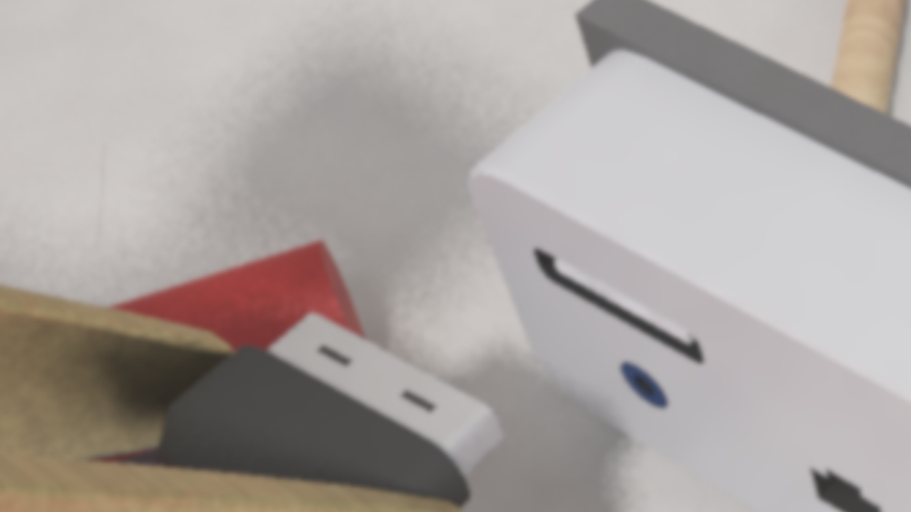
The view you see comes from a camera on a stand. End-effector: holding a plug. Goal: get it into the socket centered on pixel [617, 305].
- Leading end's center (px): (405, 375)
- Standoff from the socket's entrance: 34.1 mm
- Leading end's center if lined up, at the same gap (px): (448, 464)
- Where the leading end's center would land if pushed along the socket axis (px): (586, 213)
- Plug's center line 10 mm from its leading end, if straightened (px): (348, 426)
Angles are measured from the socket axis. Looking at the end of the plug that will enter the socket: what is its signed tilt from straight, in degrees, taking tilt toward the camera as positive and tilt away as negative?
-5°
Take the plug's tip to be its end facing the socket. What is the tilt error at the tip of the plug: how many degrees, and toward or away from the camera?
5° away from the camera
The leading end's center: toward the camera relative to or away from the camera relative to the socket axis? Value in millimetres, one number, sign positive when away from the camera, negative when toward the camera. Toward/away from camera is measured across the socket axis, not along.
-15.3
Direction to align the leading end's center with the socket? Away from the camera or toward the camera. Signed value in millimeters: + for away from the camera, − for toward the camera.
15.3
